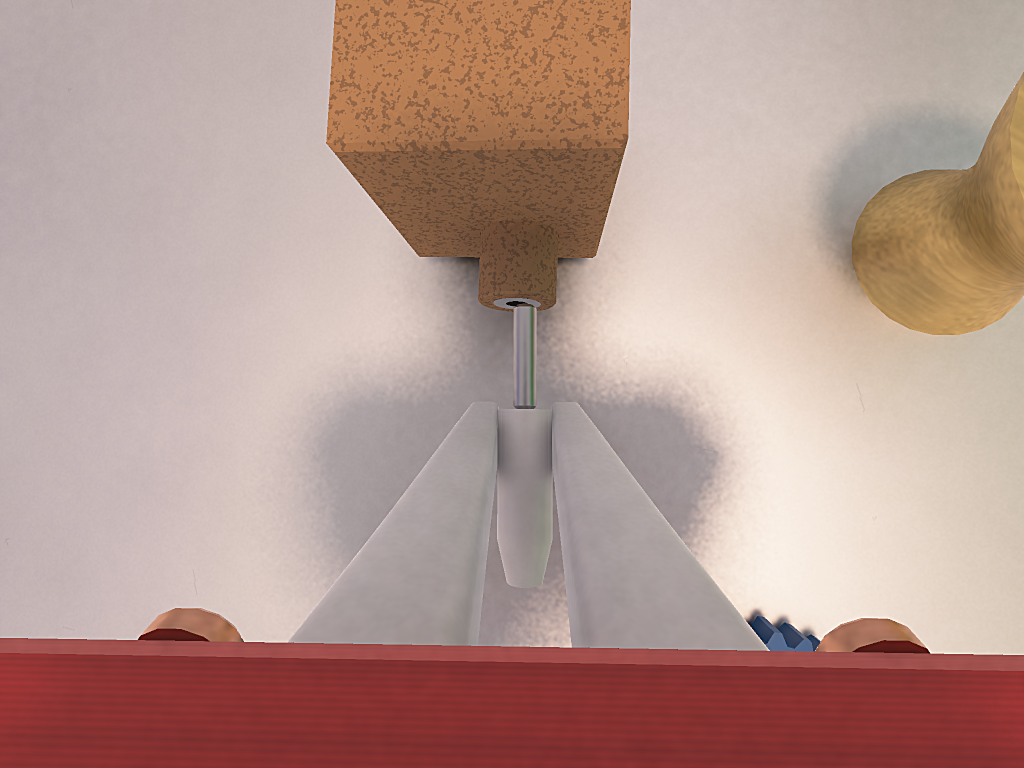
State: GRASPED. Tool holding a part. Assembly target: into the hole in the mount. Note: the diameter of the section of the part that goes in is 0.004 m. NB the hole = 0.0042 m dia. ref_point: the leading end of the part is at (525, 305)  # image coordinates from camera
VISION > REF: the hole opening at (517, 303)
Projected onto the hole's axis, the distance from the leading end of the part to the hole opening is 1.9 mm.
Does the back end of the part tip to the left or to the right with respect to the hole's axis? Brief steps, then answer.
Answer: Tip at (525, 305)
30 mm back along its center line: (524, 480)
If it were straight, that would be at (519, 480)
The difference has a component of 5.7 px to the right
At about 5.91 px/mm, that's 5.7 / 5.91 = 1.0 mm
Its back end leans asin(1.0 / 30) = 2° that way, so its tip points to the left
Answer: right
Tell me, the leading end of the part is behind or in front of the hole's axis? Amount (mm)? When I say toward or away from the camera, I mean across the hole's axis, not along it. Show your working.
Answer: Tip at (525, 305), hole at (517, 303)
Gap along the axis ≈ 1.9 mm
Pushed straight in, it lands at (525, 294)
Its miss has a component of 9.3 px toward the viewer
Scale that way ≈ 1.39 px/mm
Offset = 9.3 / 1.39 = 6.7 mm
Answer: 6.7 mm in front
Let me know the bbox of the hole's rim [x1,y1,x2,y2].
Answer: [505, 300, 528, 306]
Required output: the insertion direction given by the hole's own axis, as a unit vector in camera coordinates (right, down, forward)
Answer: [0.04, -1.00, 0.07]
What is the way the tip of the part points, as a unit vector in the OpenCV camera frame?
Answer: [0.00, -1.00, 0.06]
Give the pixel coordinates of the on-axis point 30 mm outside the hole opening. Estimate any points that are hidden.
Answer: (511, 464)
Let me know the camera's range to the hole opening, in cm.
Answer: 8.9 cm
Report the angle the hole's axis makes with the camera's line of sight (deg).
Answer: 76
